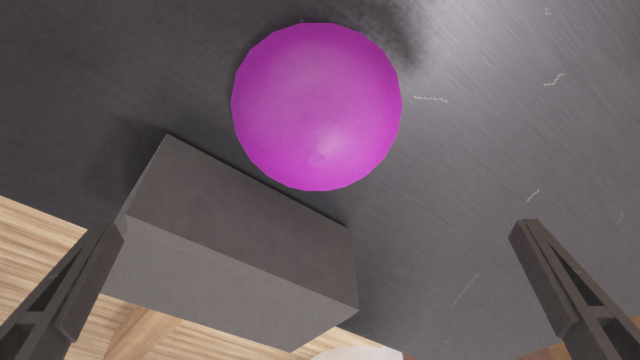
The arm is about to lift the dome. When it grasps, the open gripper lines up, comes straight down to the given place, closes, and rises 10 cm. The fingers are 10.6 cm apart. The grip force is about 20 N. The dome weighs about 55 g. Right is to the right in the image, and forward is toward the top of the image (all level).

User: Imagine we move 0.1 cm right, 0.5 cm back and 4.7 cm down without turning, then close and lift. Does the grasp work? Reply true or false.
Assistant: false

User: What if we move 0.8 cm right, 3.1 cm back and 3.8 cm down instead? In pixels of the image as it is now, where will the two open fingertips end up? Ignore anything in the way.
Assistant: (204, 208) and (466, 206)
